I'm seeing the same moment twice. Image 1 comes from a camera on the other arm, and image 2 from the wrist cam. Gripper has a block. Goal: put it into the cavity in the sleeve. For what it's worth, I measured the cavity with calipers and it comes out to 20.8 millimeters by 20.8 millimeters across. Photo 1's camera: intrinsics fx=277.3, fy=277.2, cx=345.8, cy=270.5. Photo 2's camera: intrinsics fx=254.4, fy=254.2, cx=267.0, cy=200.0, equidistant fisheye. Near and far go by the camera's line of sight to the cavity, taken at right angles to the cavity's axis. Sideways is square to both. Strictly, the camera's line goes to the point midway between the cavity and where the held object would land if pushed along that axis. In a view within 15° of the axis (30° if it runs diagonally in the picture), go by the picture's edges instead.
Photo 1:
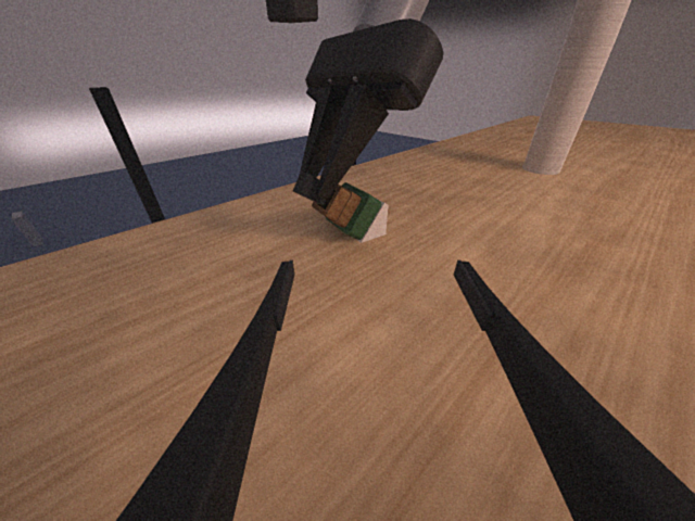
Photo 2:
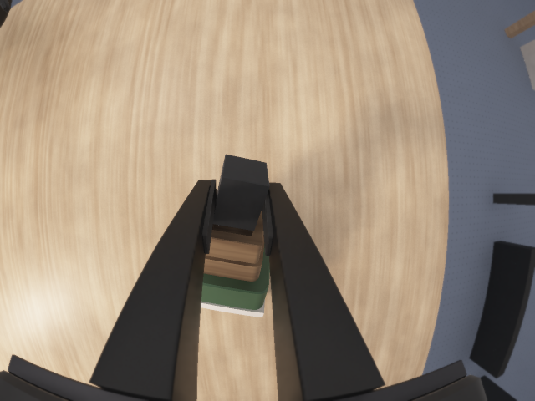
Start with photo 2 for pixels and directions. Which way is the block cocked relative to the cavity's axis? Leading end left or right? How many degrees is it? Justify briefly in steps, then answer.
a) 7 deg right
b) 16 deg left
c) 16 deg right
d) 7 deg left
Leading end at (233, 214)
20 mm back along its center line: (243, 180)
If it were straight, that would be at (237, 180)
The difference has a component of 5.6 px right
At about 2.27 px/mm, that's 5.6 / 2.27 = 2.5 mm
Its back end leans asin(2.5 / 20) = 7° that way, so its leading end points left
So: d

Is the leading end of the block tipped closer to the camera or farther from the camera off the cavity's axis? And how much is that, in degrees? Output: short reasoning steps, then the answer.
If it were straight, the block would be seen about 48° from end-on
It's seen about 50° from end-on
Its back end leans 50 - 48 = 2° farther from the camera, so its leading end points closer to the camera
So: Closer, 2 deg
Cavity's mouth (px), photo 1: (325, 197)
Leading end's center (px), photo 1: (323, 194)
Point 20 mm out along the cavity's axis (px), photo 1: (309, 188)
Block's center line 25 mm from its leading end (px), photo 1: (301, 183)
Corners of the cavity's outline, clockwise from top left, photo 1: (325, 184), (335, 190), (325, 210), (315, 203)
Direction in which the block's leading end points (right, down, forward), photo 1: [0.75, 0.25, 0.61]
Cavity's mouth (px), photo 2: (233, 218)
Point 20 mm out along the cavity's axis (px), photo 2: (237, 185)
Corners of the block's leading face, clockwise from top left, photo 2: (215, 198), (252, 205), (253, 231), (212, 224)
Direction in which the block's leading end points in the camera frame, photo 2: [-0.28, 0.77, 0.57]
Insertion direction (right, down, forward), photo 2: [-0.16, 0.77, 0.61]
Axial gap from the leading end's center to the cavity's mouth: 3.8 mm
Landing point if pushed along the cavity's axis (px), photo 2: (233, 219)
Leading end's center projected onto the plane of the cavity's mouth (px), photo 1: (325, 196)
